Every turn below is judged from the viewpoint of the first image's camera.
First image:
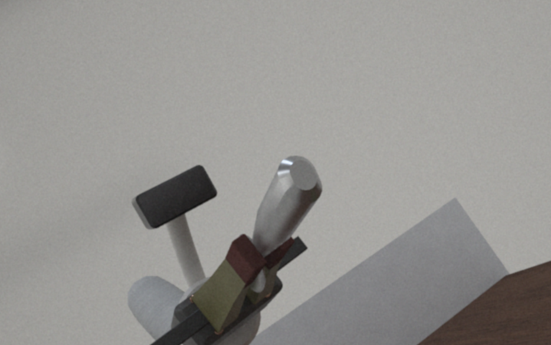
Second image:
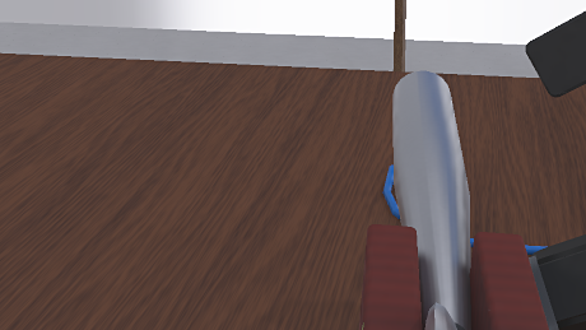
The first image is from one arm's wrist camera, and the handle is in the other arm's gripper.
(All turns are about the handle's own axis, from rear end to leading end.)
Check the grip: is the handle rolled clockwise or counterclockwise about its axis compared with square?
Clockwise
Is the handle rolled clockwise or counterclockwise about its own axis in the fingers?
Clockwise
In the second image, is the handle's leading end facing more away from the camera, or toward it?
Away
